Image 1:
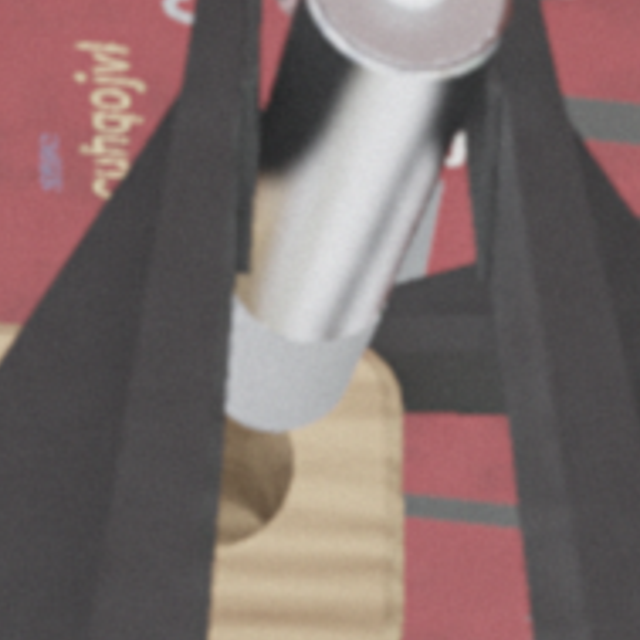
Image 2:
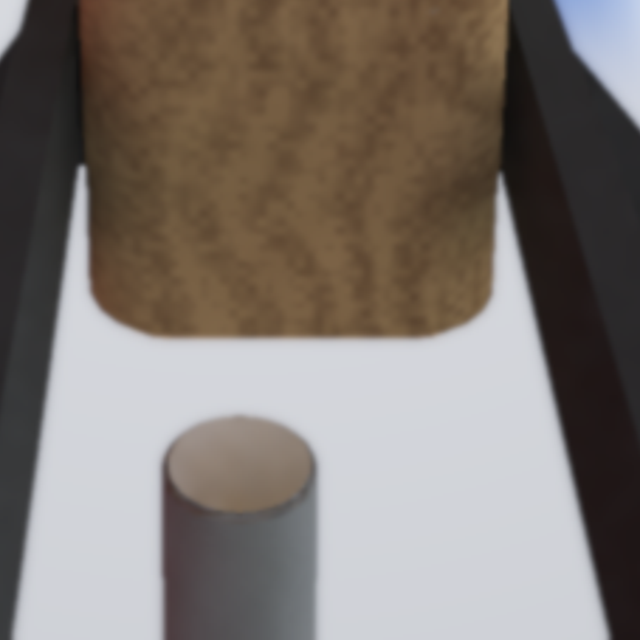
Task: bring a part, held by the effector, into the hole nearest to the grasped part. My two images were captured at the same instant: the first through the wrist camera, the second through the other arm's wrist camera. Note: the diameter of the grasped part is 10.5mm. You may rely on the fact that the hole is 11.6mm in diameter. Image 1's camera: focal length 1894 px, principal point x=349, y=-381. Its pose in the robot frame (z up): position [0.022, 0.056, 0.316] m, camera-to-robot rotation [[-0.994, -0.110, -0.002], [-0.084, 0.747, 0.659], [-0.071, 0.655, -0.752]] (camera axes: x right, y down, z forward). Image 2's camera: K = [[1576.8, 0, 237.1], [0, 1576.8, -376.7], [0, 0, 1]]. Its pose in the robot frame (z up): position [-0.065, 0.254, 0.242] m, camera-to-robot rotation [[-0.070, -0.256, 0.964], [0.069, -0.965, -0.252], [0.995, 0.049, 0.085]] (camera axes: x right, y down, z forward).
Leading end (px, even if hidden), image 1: x=274, y=352
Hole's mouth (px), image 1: x=214, y=462
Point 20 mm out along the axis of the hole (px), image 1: x=222, y=342
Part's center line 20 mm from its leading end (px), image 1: x=327, y=209
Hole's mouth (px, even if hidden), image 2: x=254, y=210
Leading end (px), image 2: x=239, y=461
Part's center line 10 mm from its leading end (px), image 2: x=239, y=596
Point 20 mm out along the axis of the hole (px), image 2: x=253, y=463
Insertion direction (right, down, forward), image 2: [0.00, -0.97, -0.26]
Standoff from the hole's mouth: 16.6 mm
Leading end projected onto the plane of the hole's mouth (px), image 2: x=239, y=244
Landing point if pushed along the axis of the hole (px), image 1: x=263, y=450
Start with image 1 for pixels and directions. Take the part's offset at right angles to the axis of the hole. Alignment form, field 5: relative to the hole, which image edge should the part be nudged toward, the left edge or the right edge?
Left edge
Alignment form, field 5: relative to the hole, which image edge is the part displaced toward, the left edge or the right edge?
Right edge
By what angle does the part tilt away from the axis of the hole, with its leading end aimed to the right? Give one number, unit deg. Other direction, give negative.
-5.9
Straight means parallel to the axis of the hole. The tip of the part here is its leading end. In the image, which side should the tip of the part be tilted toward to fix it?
Right
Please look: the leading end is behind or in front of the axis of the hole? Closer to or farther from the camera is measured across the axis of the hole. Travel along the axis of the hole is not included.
Behind
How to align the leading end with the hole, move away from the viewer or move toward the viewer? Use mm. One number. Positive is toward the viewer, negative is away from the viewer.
+1.1
